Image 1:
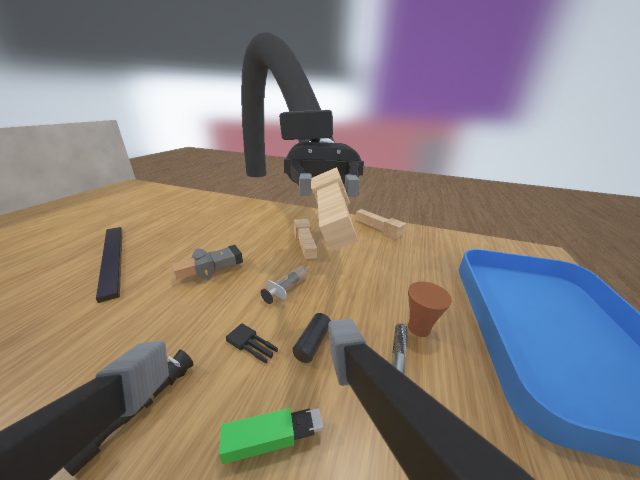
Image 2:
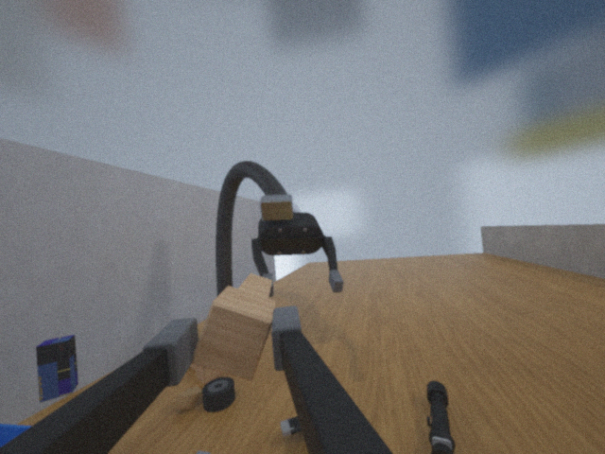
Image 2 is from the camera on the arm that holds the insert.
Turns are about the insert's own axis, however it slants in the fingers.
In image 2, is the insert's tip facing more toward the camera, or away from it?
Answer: Away
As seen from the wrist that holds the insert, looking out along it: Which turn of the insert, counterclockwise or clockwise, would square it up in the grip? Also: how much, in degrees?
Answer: Counterclockwise, 24 degrees
